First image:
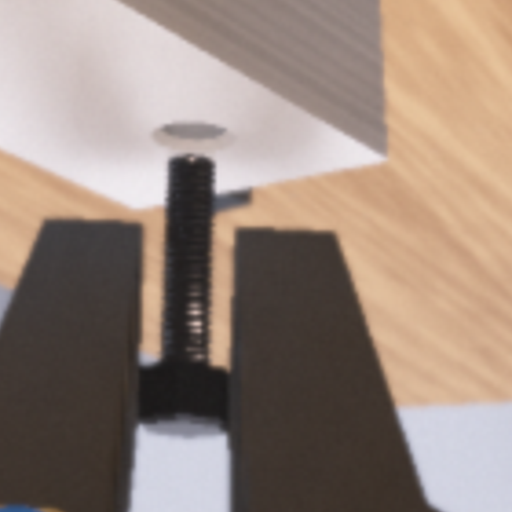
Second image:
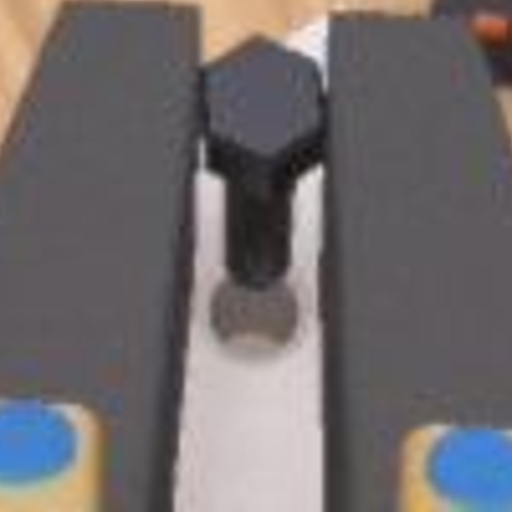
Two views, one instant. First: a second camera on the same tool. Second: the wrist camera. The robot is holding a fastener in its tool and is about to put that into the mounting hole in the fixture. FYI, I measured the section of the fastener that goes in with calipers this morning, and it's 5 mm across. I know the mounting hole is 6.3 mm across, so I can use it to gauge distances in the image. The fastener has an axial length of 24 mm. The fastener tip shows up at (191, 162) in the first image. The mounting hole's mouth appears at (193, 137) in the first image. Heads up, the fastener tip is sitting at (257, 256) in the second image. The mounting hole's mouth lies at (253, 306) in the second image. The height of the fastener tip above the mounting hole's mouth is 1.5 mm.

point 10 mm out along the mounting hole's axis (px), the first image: (190, 243)
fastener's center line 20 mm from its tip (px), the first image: (184, 383)
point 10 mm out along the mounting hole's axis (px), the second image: (255, 245)
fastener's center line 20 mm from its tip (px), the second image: (261, 124)
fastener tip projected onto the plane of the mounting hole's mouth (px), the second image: (256, 265)
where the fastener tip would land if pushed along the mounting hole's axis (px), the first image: (192, 147)

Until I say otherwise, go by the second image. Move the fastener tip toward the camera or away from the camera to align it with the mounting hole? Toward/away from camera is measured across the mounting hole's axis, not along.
toward

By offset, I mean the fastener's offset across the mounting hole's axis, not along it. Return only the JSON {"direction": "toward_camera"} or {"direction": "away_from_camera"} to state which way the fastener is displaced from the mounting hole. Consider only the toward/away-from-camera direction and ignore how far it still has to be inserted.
{"direction": "away_from_camera"}
